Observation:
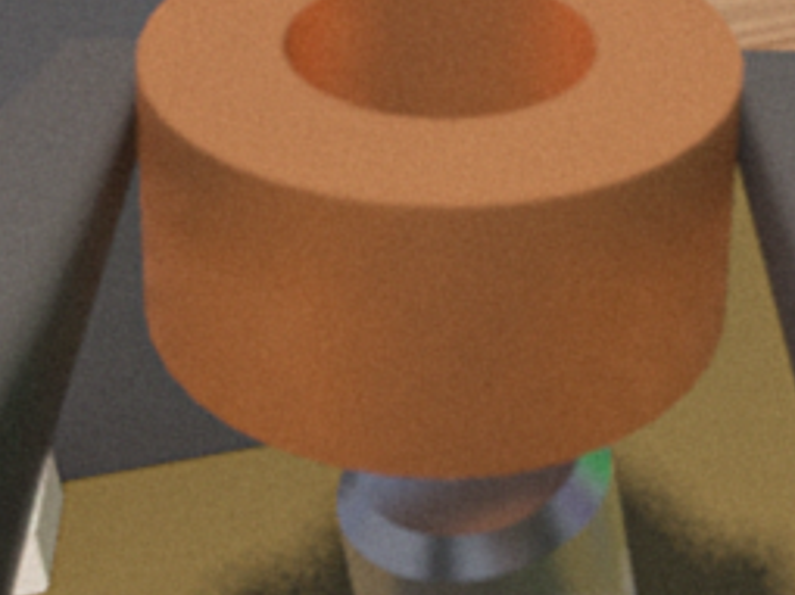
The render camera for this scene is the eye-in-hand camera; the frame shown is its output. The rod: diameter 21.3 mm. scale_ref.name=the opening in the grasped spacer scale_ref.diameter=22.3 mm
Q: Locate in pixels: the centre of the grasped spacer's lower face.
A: [436, 277]

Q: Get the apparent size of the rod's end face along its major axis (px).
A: 227 px

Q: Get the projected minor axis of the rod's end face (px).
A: 151 px

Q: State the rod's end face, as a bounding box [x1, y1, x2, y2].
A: [357, 378, 580, 536]

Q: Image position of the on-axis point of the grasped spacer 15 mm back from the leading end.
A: [439, 94]

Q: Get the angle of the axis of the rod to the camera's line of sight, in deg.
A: 52°

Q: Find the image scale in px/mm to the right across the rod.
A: 13.2

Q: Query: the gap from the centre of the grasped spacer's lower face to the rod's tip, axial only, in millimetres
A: 15.3 mm

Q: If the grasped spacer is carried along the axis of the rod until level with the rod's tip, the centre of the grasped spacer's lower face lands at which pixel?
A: [470, 454]

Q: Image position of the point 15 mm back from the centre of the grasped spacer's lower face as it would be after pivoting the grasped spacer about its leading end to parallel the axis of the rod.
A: [400, 94]

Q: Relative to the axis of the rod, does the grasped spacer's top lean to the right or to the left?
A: right

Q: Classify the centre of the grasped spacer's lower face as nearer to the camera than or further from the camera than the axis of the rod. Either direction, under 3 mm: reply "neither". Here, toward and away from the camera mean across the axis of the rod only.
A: neither

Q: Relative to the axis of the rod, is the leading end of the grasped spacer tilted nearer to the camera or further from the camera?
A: further

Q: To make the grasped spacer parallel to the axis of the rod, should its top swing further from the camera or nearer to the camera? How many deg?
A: further, 3°
